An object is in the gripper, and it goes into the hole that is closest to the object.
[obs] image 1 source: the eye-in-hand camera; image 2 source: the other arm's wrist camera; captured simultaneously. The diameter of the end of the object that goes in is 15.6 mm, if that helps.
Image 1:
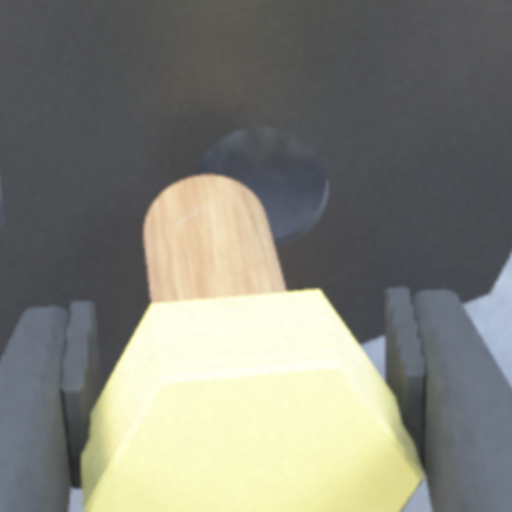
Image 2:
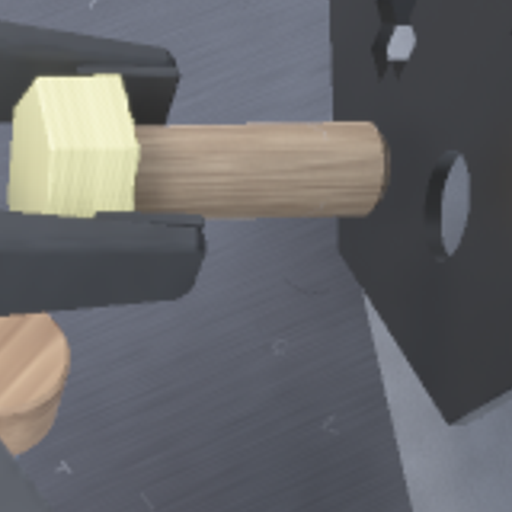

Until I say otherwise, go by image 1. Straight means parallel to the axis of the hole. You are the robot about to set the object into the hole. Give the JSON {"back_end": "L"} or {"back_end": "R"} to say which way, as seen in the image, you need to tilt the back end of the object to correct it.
{"back_end": "L"}
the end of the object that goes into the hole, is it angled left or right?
left
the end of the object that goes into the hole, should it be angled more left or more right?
right
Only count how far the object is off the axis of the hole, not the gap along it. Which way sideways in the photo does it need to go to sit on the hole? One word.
right
